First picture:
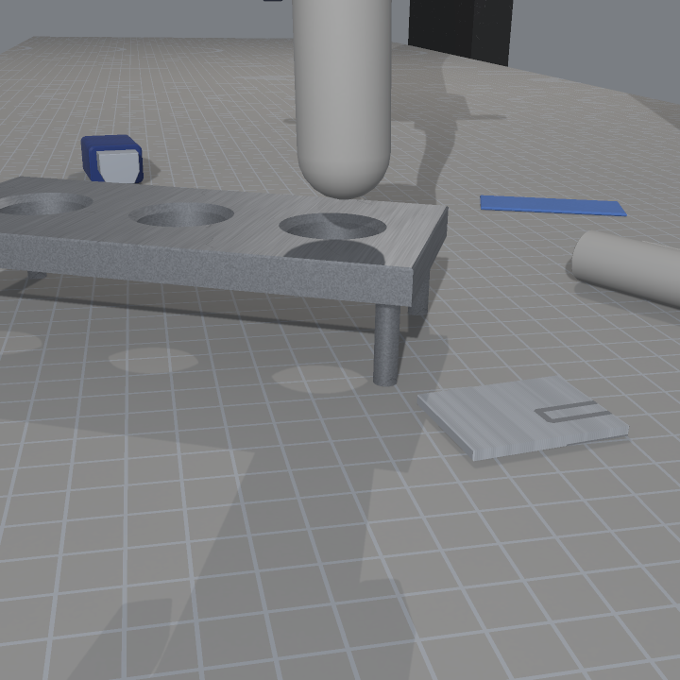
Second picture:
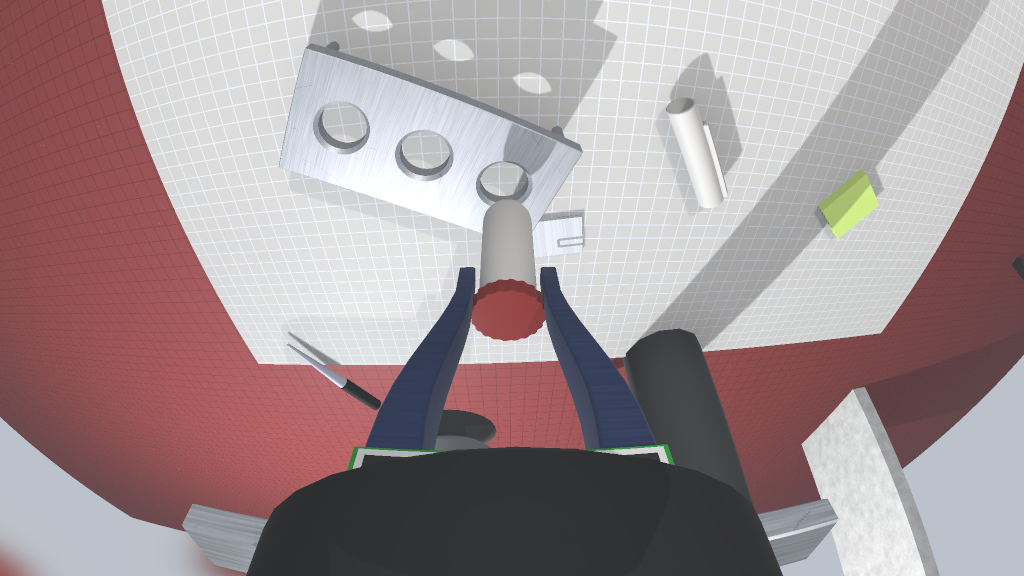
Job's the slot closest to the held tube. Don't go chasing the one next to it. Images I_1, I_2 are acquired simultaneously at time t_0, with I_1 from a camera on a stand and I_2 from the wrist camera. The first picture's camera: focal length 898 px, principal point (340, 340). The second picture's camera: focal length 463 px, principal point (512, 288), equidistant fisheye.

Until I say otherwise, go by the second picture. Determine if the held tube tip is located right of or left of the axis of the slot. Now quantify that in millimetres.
1 mm right
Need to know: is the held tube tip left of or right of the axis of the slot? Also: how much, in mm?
1 mm right
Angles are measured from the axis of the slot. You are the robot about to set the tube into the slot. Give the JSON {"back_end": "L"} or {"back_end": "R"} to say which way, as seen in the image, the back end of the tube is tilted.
{"back_end": "L"}
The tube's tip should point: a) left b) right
a
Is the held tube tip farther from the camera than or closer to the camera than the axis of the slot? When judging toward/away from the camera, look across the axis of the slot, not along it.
farther
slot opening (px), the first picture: (332, 225)
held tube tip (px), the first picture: (344, 197)
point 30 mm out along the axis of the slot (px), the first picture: (335, 86)
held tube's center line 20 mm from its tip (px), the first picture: (343, 101)
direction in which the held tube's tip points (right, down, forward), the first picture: [0.02, 0.93, 0.37]
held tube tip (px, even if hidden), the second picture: (507, 209)
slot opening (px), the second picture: (504, 185)
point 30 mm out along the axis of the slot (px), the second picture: (507, 228)
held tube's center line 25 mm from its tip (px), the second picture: (507, 247)
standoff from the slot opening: 8 mm
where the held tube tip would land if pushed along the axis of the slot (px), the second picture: (506, 199)
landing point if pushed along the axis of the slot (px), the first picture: (343, 233)
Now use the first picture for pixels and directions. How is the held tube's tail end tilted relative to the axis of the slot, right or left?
left
